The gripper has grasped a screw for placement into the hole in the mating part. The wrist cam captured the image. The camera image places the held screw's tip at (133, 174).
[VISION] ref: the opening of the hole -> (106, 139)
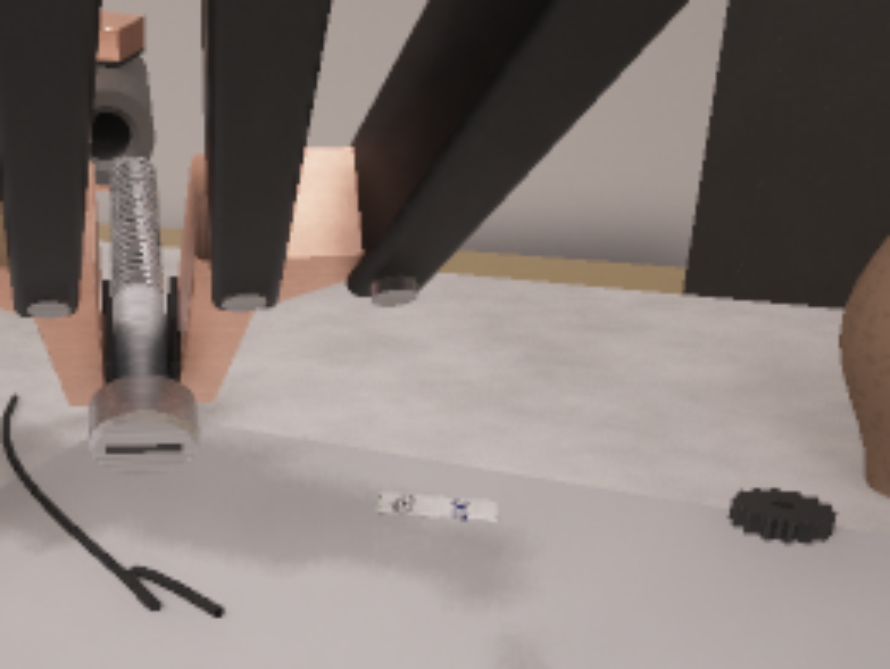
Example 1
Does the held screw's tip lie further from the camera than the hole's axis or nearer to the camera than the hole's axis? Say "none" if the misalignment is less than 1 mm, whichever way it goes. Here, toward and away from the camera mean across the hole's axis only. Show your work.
Tip at (133, 174), hole at (106, 139)
Gap along the axis ≈ 19.3 mm
Pushed straight in, it lands at (130, 135)
Its miss has a component of 2.5 px nearer to the camera
Scale that way ≈ 5.45 px/mm
Offset = 2.5 / 5.45 = 0.5 mm
So: none
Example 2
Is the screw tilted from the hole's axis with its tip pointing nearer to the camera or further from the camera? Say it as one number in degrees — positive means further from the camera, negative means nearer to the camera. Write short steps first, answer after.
If it were straight, the screw would be seen about 20° from end-on
It's seen about 41° from end-on
Its rear end leans 41 - 20 = 21° further from the camera, so its tip points nearer to the camera
So: -21
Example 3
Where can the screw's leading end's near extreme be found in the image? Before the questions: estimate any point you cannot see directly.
(132, 155)
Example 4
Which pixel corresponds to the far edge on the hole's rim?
(107, 163)
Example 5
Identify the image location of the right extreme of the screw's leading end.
(156, 173)
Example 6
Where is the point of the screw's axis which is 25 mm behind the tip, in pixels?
(137, 285)
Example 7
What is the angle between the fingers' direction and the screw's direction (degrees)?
70
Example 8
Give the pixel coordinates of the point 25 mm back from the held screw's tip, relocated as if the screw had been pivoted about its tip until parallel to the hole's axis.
(136, 235)
